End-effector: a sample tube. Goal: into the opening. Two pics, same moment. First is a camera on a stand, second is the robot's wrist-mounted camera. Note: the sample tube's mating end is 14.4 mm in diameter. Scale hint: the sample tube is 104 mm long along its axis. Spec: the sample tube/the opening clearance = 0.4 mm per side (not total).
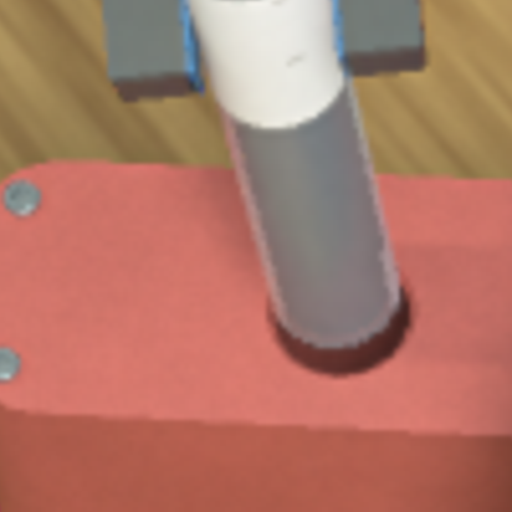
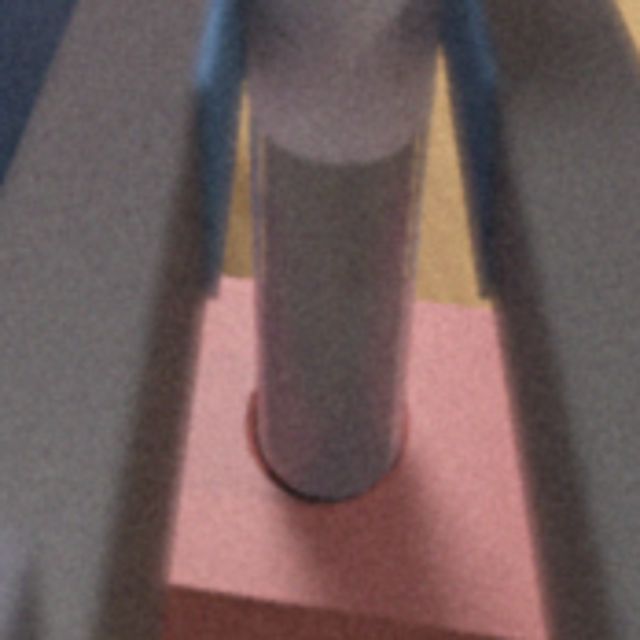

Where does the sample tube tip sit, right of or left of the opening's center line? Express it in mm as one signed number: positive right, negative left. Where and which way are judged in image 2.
0.2
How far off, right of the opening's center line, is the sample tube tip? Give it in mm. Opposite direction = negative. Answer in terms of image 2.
0.2
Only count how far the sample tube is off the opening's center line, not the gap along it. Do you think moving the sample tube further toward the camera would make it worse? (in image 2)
Yes
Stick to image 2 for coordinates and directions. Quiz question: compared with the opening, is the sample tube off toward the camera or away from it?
Toward it
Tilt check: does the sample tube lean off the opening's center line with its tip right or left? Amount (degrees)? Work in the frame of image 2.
3.6° left
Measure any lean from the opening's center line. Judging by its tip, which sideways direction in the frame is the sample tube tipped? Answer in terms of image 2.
Left
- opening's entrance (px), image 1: (341, 311)
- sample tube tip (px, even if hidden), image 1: (337, 294)
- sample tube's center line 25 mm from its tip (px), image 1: (309, 188)
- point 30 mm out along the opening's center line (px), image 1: (325, 177)
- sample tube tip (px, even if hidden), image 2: (329, 430)
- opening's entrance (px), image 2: (327, 419)
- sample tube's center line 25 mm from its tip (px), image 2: (334, 286)
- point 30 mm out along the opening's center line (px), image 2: (310, 248)
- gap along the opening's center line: 1.0 mm
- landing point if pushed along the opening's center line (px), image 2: (330, 435)
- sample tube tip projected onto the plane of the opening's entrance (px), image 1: (337, 298)
